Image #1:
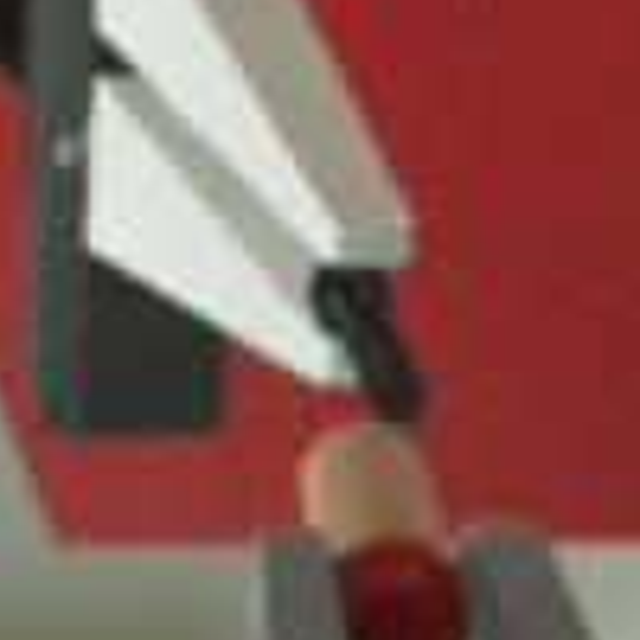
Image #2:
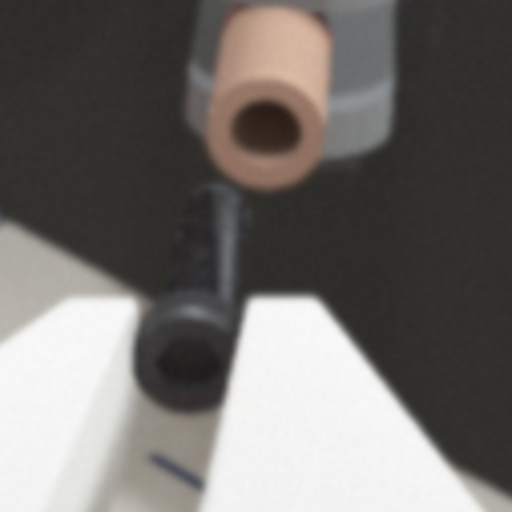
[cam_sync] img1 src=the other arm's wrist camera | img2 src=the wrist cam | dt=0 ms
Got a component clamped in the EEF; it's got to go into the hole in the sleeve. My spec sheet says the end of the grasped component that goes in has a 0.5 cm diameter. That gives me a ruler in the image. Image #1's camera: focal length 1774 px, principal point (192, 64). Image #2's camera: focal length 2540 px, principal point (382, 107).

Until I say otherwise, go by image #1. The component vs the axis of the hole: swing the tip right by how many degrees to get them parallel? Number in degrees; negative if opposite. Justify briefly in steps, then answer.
Tip at (399, 399)
20 mm back along its center line: (361, 317)
If it were straight, that would be at (374, 317)
The difference has a component of 13.1 px left
At about 10.96 px/mm, that's 13.1 / 10.96 = 1.2 mm
Its rear end leans asin(1.2 / 20) = 3° that way, so its tip points right
Answer: -3
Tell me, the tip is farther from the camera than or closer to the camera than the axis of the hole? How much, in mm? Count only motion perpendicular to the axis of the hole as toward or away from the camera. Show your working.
Image #1: tip at (399, 399), hole at (363, 480)
Image #2: tip at (215, 213), hole at (265, 133)
Let g be the gap along the axis, d the offset away from image #1's camera, and s the offset to the right in image #1
s ≈ 4.3 mm
In image #1 it looks 5.6 mm out along the axis: 0.42 g - 0.91 d + 0.03 s = 5.6
In image #2 it looks -3.1 mm across the axis (right is positive): 0.98 d - 0.18 s = -3.1
Solving: g = 7.9 mm, d = -2.4 mm
Answer: Closer, 2.4 mm
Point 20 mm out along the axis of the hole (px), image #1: (342, 384)
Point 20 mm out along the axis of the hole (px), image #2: (254, 236)
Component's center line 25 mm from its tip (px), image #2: (193, 340)
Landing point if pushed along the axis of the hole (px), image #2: (221, 173)
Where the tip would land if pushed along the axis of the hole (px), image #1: (411, 438)
